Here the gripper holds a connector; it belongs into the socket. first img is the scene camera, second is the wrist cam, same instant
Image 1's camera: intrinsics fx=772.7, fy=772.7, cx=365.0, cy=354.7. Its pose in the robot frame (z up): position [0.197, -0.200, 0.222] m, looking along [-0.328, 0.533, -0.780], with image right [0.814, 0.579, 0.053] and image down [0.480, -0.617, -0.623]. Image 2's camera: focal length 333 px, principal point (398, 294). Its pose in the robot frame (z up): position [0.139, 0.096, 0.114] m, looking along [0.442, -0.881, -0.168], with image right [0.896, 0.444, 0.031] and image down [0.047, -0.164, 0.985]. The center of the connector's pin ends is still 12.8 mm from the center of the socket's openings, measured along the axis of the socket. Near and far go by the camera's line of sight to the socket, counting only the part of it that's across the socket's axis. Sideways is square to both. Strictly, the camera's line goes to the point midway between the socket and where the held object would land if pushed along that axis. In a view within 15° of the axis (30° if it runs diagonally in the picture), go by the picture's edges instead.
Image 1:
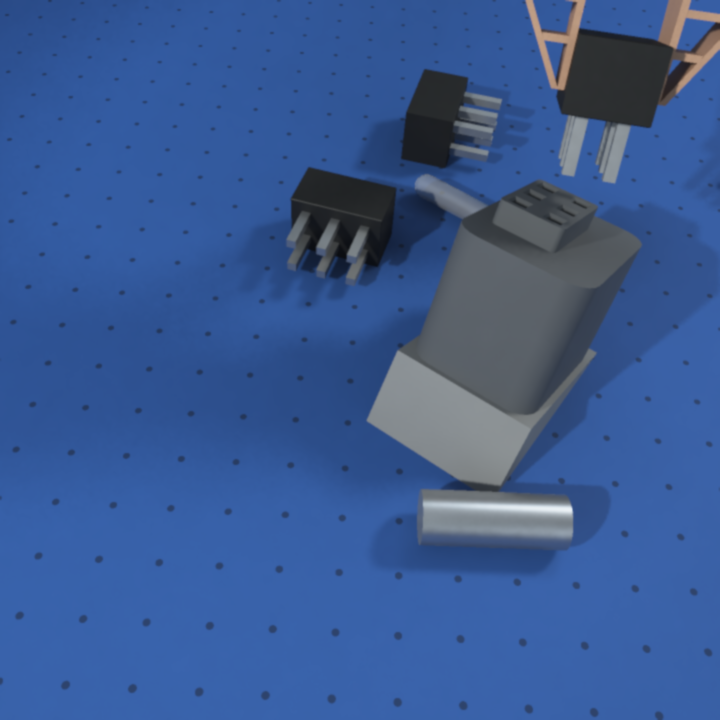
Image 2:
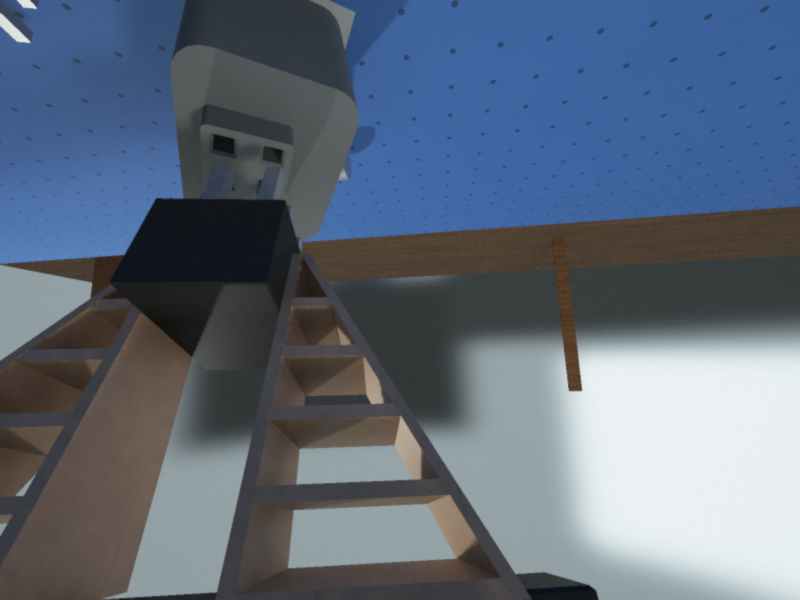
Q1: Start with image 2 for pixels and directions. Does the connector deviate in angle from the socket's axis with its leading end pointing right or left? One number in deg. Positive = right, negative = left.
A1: +10
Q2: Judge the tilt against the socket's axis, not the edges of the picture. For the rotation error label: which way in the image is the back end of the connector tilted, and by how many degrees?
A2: Left, 10°
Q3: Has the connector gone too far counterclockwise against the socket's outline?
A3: Yes
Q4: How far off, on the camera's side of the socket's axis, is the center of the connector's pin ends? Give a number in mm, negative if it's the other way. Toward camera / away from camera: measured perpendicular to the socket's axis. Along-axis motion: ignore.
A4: +3.7
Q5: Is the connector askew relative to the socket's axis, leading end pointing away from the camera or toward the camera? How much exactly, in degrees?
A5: 3° away
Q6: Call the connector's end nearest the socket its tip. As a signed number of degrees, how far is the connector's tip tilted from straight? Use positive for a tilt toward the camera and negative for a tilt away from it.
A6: -3°
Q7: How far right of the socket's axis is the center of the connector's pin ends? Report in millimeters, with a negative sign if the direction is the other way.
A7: +4.9
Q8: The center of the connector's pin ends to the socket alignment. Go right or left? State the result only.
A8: left
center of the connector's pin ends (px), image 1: (585, 169)
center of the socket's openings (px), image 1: (551, 202)
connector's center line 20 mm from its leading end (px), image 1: (602, 102)
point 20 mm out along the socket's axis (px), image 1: (577, 142)
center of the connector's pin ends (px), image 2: (264, 210)
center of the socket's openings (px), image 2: (245, 185)
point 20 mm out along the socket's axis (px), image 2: (244, 238)
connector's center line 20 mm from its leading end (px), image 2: (248, 266)
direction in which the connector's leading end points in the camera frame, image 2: [-0.04, -0.82, 0.57]
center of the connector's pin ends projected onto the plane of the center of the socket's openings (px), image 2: (264, 177)
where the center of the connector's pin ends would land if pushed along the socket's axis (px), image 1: (568, 206)
